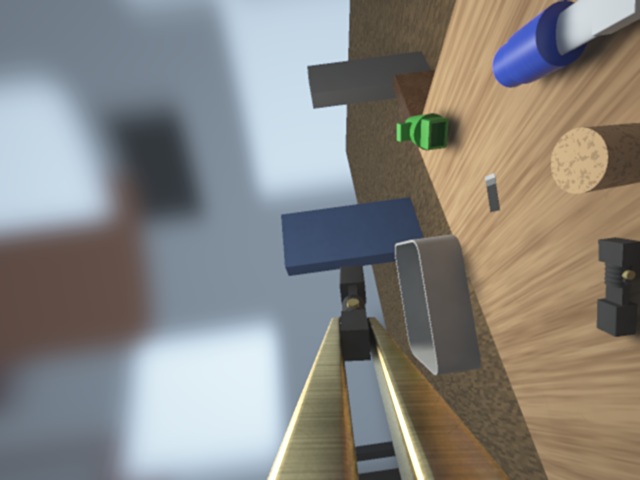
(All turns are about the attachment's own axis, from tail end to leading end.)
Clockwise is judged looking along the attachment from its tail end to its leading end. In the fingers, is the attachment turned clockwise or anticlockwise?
anticlockwise
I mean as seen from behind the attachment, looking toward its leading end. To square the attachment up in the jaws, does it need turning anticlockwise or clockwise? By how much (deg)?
clockwise, 6 deg
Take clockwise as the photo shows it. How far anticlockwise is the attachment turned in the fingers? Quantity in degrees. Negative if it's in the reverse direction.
6
